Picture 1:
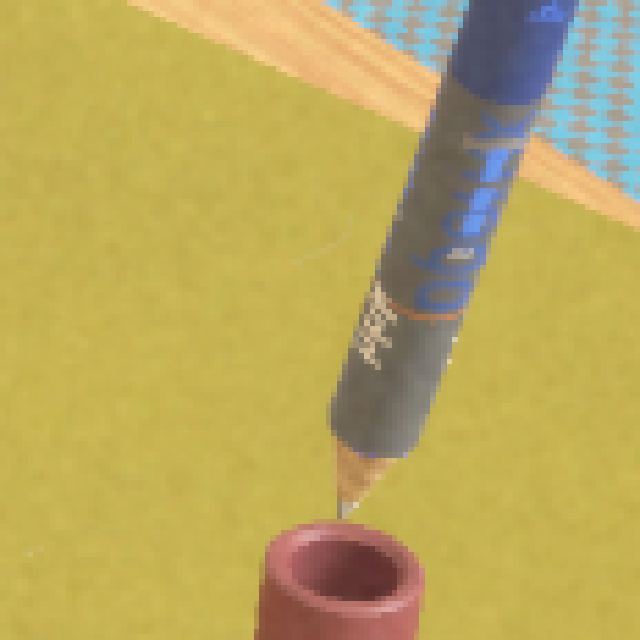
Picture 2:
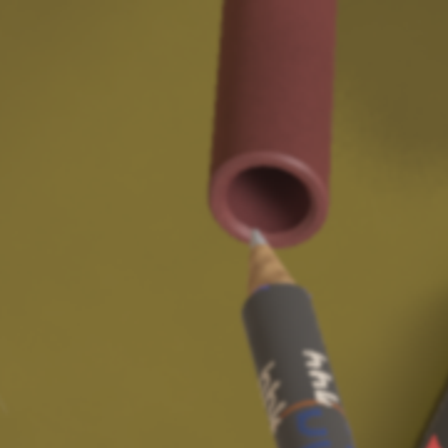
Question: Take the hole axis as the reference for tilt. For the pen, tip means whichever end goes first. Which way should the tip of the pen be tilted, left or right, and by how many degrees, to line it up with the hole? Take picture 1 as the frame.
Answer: Right, 8.2 degrees
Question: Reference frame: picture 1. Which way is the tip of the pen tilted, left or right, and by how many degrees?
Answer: Left, 8.2 degrees
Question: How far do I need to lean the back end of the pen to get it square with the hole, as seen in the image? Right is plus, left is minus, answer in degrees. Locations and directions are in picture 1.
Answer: -8.2°
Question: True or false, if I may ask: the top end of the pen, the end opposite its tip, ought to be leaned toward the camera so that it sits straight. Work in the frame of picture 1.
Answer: False
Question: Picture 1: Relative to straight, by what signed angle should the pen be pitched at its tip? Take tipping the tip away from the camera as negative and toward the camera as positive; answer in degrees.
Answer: +12.0°
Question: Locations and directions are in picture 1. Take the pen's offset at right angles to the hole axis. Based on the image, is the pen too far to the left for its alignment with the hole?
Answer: Yes
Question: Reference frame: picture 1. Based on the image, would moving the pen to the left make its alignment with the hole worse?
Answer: Yes
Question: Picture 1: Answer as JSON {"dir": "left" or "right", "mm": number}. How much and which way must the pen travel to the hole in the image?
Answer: {"dir": "right", "mm": 0.8}
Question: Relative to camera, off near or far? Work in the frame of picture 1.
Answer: Far
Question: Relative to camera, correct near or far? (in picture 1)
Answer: Near
